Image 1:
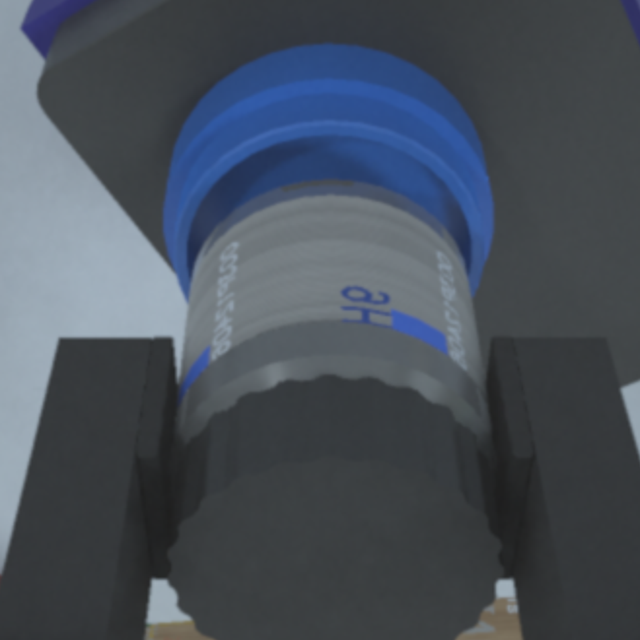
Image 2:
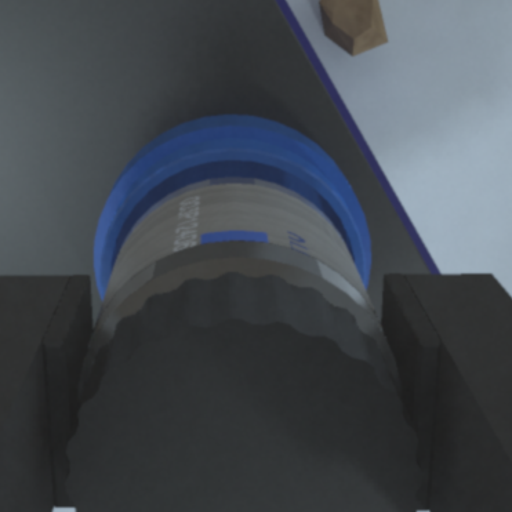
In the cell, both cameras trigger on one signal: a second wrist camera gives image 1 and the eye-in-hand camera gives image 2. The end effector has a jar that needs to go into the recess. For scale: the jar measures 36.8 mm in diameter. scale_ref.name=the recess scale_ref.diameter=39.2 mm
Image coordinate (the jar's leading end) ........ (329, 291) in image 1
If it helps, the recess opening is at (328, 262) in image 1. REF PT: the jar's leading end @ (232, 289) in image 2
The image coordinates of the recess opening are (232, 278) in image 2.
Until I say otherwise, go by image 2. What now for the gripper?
It's lined up and straight, so slide it straight in.
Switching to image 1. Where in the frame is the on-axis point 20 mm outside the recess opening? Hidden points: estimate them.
(330, 354)
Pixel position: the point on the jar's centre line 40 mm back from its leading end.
(333, 507)
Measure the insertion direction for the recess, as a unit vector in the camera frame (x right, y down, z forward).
[0.00, -0.68, 0.73]
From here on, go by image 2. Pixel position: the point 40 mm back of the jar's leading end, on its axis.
(239, 428)
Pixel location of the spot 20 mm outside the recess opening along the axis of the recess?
(234, 331)
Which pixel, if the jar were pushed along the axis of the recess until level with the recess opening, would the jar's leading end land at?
(232, 275)
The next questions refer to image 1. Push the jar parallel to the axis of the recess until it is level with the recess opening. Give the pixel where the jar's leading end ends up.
(328, 265)
